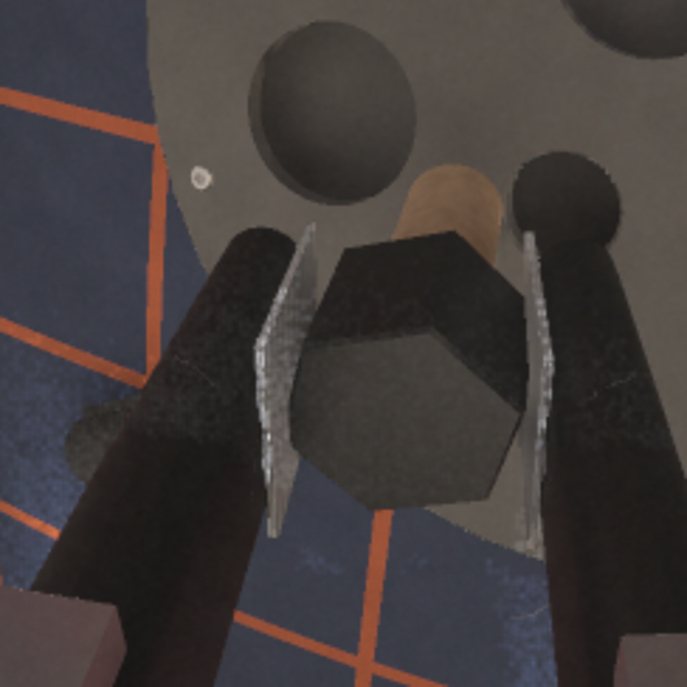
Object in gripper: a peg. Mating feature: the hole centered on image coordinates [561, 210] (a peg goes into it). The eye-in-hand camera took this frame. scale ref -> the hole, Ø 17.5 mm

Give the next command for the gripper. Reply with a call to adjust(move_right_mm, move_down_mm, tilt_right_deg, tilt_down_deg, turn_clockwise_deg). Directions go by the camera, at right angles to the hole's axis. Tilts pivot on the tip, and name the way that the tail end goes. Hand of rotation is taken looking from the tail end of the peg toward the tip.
adjust(13.9, 2.2, -11, -12, 0)
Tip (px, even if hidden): (456, 202)
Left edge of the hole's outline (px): (505, 206)
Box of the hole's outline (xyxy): [505, 152, 619, 266]
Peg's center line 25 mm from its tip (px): (432, 292)
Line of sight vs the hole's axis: 19 deg
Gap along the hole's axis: 8 mm
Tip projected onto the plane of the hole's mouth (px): (472, 189)
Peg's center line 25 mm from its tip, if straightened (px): (391, 250)
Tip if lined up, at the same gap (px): (549, 224)
